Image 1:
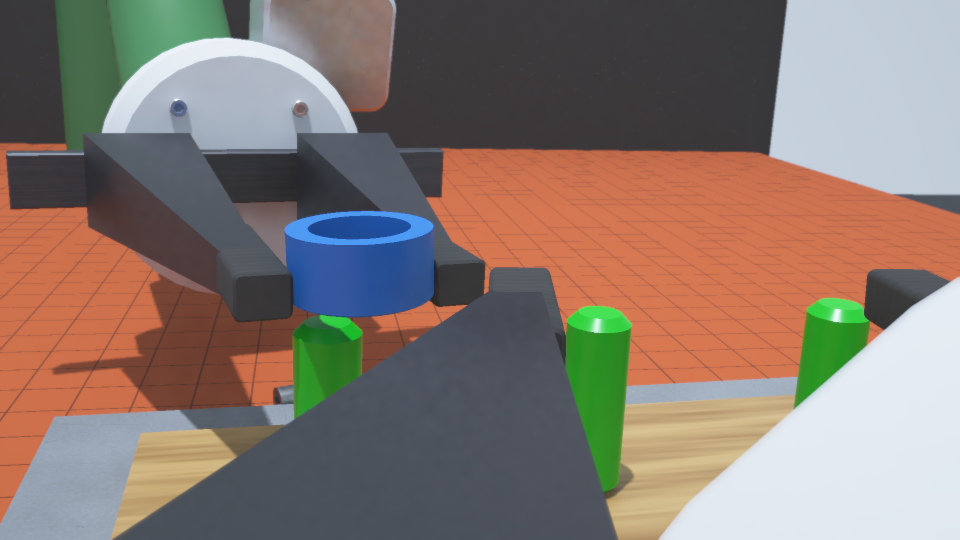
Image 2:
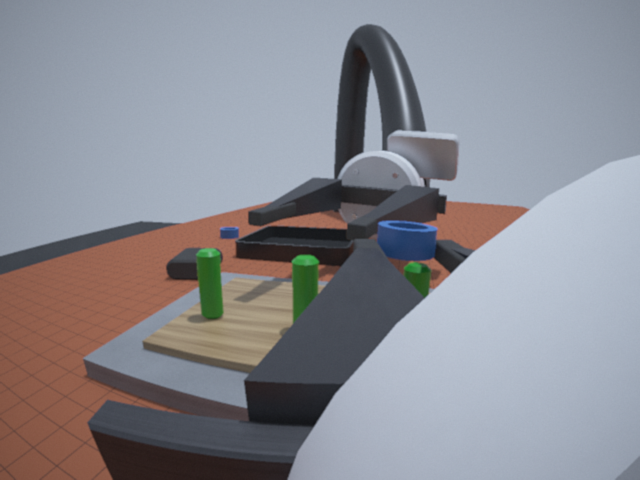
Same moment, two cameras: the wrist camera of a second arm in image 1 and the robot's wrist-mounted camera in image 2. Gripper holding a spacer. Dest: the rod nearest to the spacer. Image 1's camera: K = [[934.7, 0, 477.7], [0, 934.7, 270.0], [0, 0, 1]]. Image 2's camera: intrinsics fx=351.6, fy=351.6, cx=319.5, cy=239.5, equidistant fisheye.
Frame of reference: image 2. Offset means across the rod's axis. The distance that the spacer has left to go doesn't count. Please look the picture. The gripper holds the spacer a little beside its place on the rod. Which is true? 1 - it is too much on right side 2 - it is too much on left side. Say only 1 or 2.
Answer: 2

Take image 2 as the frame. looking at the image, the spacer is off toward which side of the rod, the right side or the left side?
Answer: the left side

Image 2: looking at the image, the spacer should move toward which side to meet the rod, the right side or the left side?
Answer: the right side

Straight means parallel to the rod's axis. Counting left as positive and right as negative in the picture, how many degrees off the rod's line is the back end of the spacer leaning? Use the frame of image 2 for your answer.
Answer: -2°

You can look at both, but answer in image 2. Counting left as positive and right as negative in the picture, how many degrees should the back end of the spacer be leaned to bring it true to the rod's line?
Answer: 2°
